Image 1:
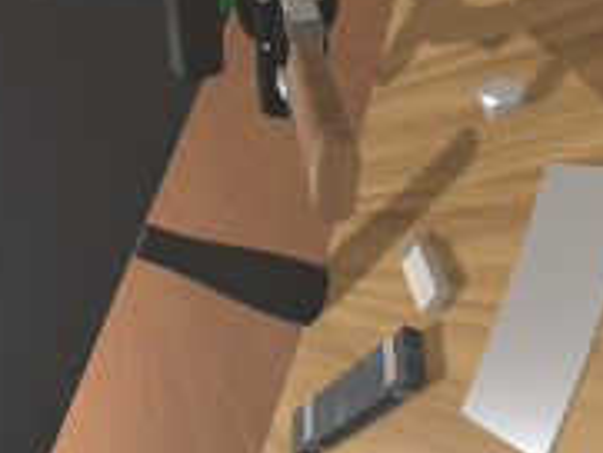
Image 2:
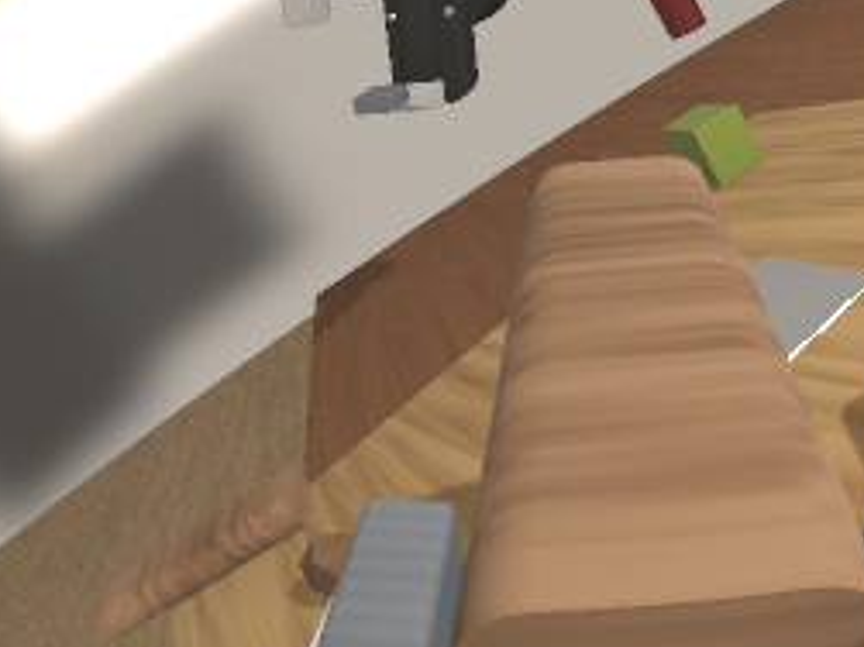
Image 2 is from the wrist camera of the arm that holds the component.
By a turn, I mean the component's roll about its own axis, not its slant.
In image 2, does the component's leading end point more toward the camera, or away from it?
away
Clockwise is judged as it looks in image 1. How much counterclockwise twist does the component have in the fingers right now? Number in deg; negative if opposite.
-5
